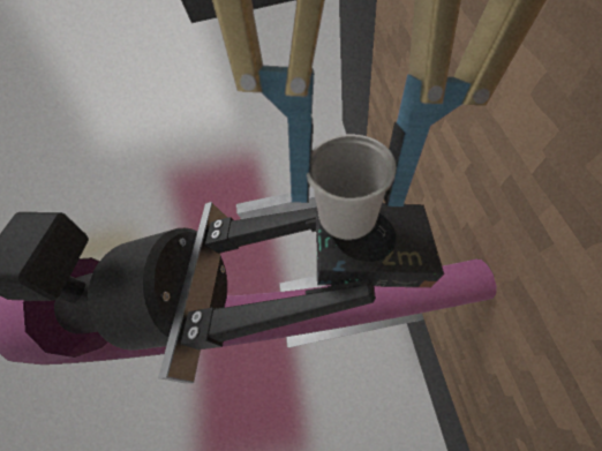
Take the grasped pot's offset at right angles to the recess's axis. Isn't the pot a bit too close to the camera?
No
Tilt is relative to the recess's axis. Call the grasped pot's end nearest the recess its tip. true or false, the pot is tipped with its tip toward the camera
false
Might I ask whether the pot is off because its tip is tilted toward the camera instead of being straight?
No
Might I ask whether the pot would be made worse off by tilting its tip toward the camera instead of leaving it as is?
No
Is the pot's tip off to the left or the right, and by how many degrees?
The right, 6°
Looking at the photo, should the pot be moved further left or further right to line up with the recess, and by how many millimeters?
Further right, 9.9 mm
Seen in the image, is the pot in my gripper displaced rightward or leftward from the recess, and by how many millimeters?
Leftward, 9.9 mm
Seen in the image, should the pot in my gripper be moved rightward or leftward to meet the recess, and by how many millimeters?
Rightward, 9.9 mm
